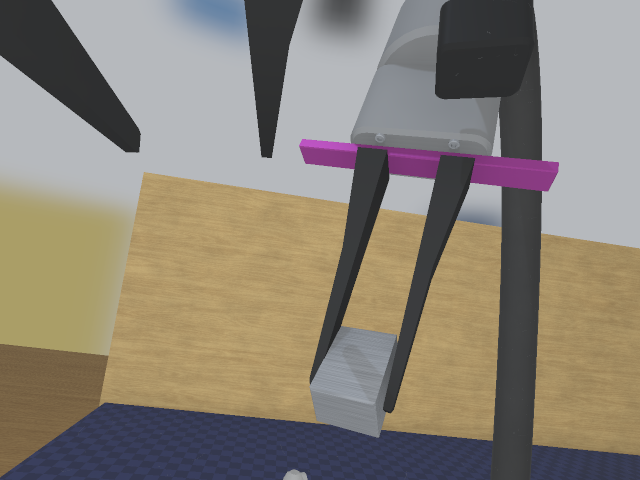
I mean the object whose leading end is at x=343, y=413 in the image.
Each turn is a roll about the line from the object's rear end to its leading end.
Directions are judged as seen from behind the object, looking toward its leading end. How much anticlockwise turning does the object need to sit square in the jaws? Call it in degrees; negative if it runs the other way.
8

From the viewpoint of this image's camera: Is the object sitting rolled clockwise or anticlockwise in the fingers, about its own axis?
anticlockwise

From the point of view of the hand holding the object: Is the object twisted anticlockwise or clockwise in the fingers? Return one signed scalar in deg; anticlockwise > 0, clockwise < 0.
-8
